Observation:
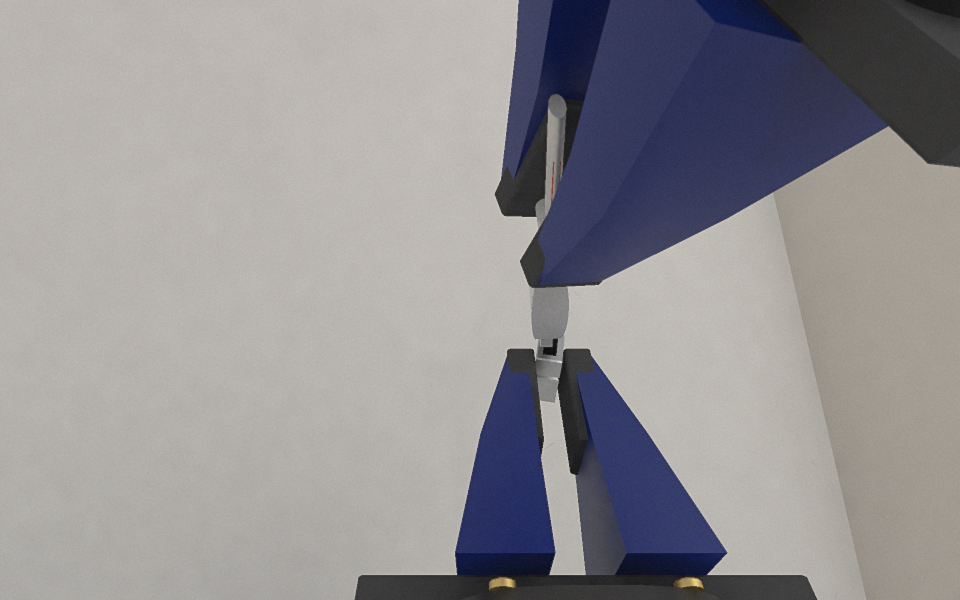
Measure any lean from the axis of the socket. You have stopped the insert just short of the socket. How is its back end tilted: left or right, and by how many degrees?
Left, 3.0°
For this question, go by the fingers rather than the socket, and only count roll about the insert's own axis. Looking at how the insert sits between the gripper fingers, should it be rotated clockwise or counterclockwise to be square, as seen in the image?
Counterclockwise
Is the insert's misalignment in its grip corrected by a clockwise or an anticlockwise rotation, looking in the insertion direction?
Anticlockwise
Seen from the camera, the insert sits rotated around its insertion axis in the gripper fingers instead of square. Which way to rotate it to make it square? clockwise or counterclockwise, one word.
counterclockwise
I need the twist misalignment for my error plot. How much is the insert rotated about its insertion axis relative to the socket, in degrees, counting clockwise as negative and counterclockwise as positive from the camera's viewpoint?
9.9°
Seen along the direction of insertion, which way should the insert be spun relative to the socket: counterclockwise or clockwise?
It should be spun clockwise.
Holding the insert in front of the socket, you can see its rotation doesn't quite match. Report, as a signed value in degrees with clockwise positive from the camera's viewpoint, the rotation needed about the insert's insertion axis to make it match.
+9.9 degrees
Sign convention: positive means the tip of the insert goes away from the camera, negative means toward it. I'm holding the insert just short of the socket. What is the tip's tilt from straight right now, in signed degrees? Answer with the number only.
2.1
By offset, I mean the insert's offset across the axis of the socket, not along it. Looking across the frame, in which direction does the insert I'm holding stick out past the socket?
To the left.
